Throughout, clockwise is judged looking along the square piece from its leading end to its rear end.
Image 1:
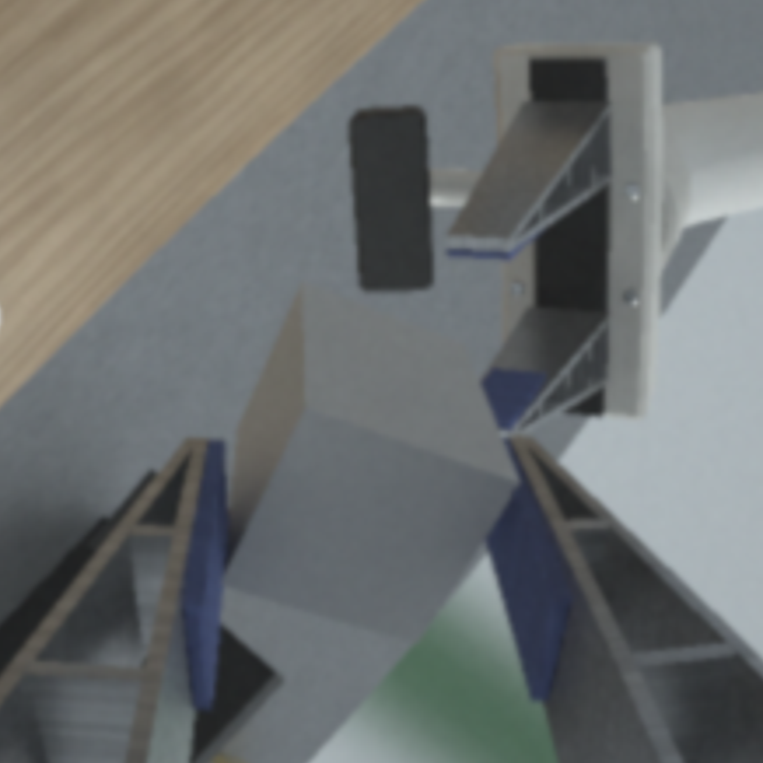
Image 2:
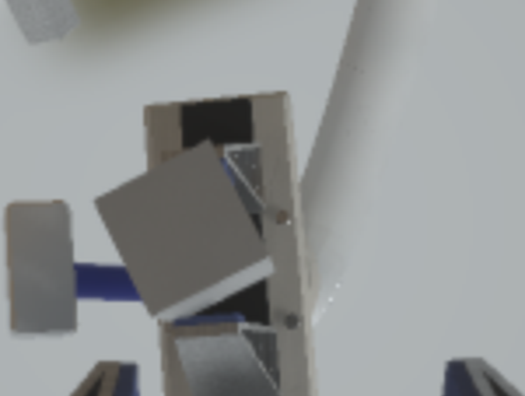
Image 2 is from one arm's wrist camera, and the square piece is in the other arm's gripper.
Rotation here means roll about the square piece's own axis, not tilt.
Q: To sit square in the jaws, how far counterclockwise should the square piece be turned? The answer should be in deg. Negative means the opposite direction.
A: -22
